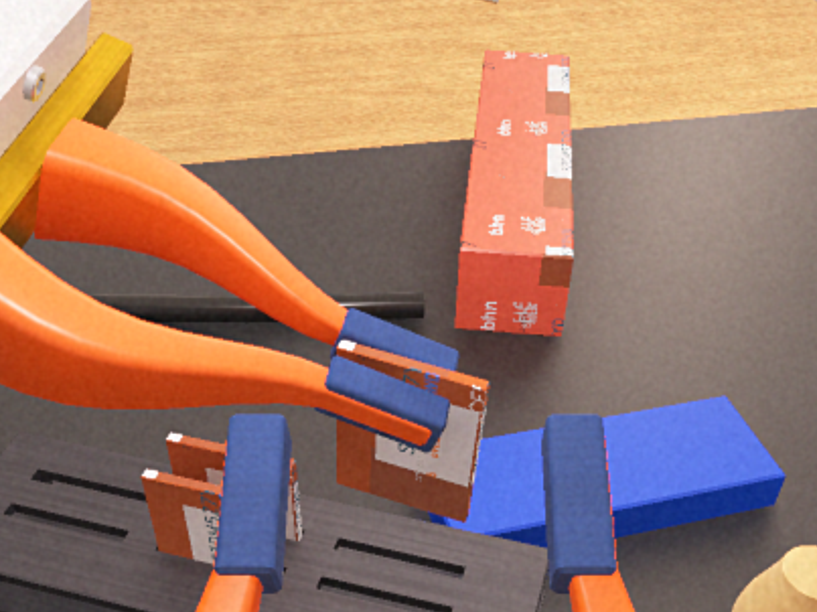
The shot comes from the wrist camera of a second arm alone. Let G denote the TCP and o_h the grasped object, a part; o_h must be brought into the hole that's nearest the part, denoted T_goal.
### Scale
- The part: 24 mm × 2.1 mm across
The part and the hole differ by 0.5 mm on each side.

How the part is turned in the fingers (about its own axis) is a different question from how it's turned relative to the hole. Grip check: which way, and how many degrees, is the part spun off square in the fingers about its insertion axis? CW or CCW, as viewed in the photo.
CW 11°
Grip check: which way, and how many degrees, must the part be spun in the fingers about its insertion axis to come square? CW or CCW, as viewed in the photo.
CCW 11°
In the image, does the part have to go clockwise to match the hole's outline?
No.
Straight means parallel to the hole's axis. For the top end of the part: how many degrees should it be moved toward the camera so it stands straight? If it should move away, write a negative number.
-3°
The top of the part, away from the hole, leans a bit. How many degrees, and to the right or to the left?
2° to the right
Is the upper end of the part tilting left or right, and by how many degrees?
Right, 2 degrees
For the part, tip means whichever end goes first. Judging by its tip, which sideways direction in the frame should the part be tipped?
Right
